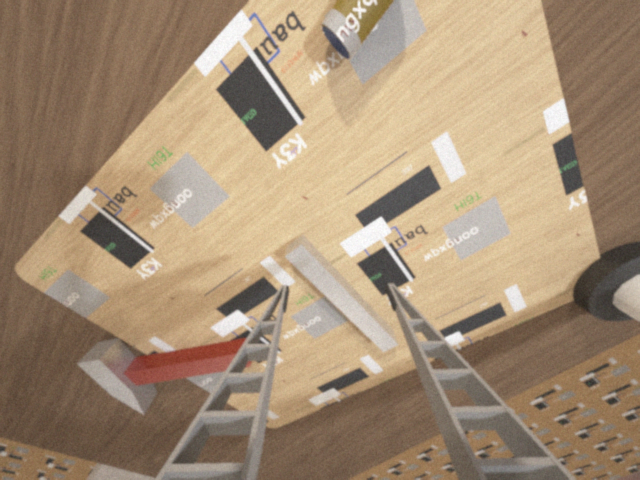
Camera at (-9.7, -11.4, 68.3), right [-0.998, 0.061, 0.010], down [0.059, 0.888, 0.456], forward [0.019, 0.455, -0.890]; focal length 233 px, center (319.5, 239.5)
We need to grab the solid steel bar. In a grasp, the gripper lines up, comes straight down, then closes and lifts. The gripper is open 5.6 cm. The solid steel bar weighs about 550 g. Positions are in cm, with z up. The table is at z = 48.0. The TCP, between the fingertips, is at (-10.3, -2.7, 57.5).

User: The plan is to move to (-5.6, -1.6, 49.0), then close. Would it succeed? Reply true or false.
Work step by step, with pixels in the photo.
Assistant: Open fingertips: (250, 242) and (310, 241)
Their height above the table: 1.0 cm
Way in: clear.
The fingers overlap it by 1.1 cm from their tips.
They only catch its edge, so the first finger pushes it aside.
Answer: false
